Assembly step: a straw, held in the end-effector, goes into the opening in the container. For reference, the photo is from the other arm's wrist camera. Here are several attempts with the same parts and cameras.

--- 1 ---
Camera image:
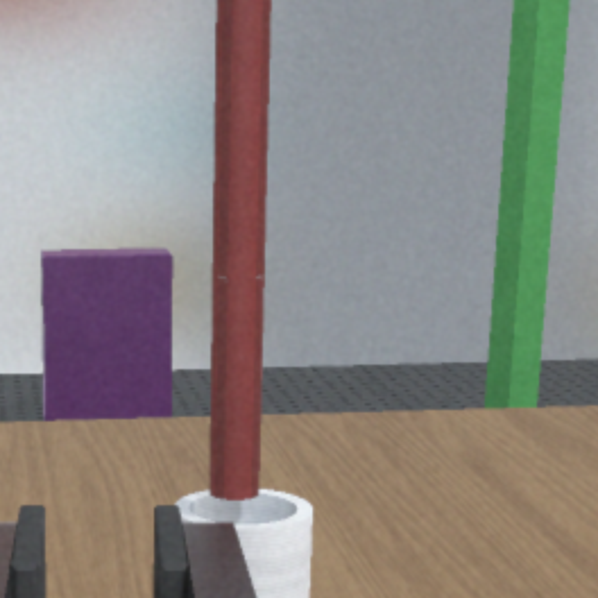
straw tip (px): (234, 493)
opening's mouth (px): (243, 507)
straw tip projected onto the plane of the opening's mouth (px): (233, 514)

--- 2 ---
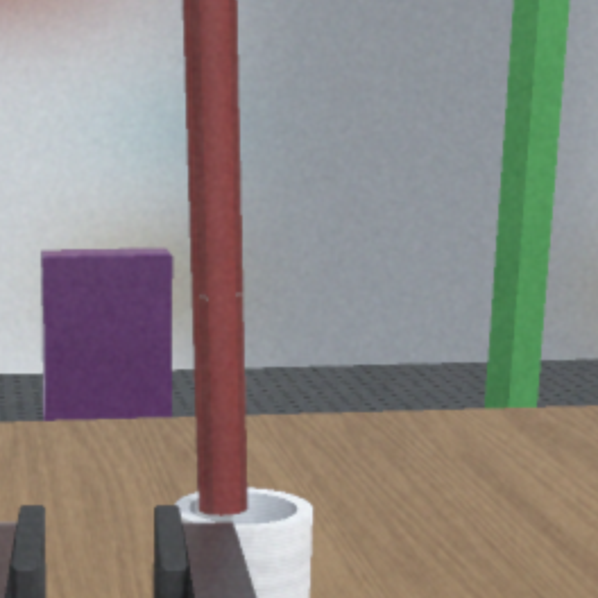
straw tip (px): (223, 508)
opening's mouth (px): (243, 507)
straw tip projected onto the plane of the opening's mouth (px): (223, 511)

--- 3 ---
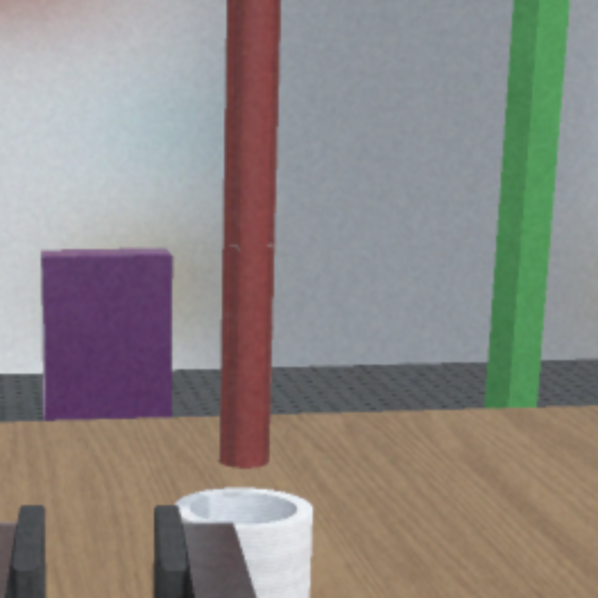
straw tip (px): (244, 461)
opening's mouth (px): (243, 507)
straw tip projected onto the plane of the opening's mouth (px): (243, 507)

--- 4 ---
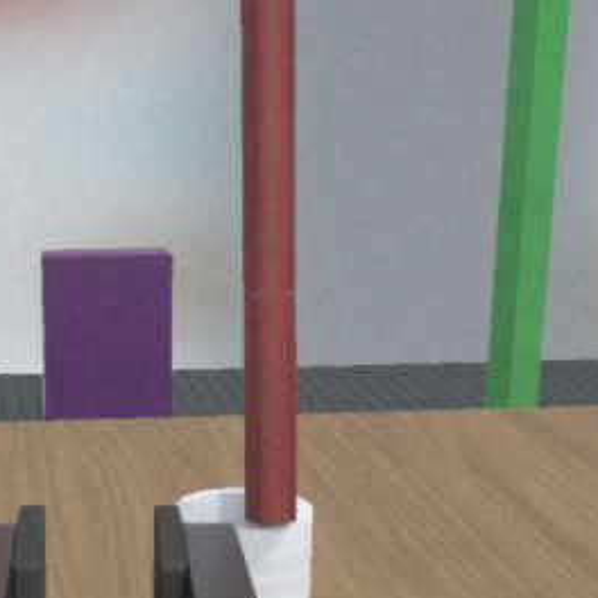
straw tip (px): (270, 519)
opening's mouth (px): (243, 507)
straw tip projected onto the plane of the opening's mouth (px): (270, 526)

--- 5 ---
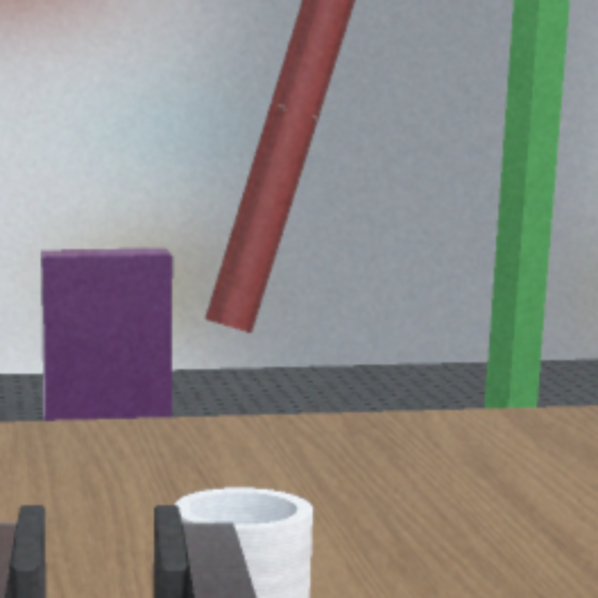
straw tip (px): (228, 326)
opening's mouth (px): (243, 507)
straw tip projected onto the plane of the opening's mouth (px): (225, 494)

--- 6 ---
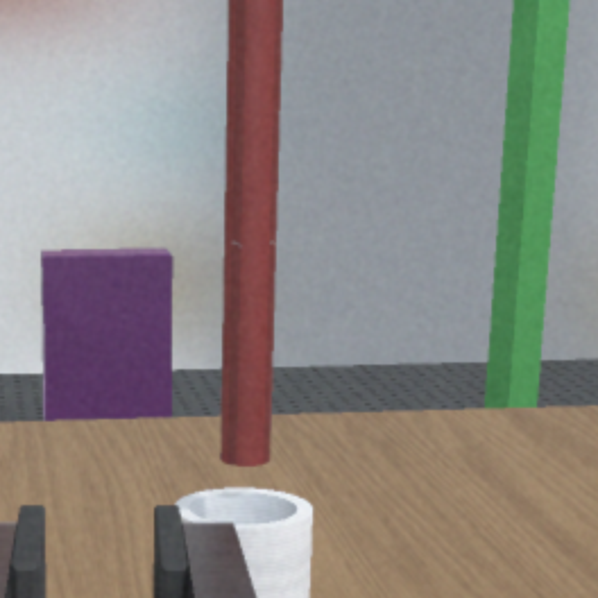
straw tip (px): (245, 459)
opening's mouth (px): (243, 507)
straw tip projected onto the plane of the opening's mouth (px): (244, 509)

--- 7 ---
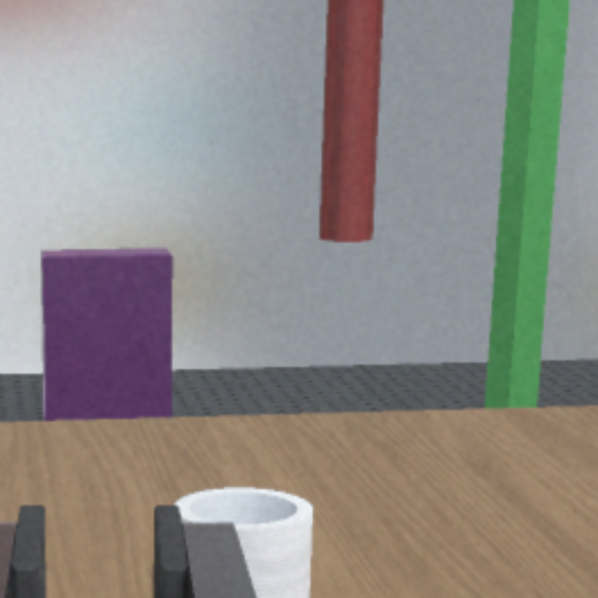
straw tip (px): (345, 238)
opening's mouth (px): (243, 507)
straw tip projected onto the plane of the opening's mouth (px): (334, 519)

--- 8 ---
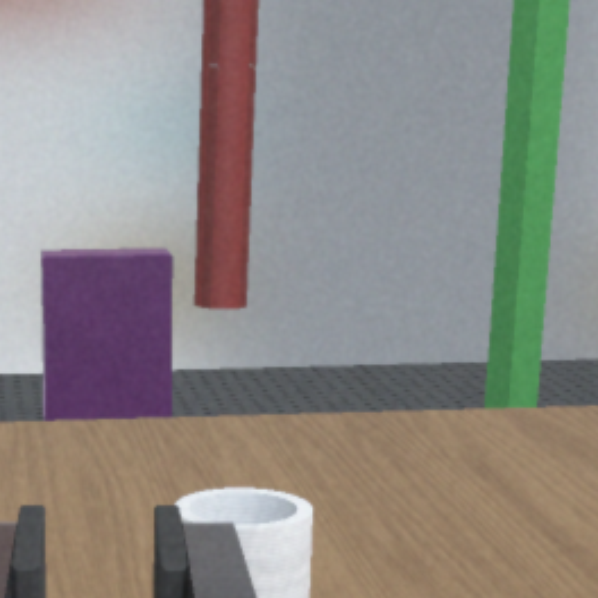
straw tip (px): (220, 305)
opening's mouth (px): (243, 507)
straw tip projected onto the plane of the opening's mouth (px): (216, 519)
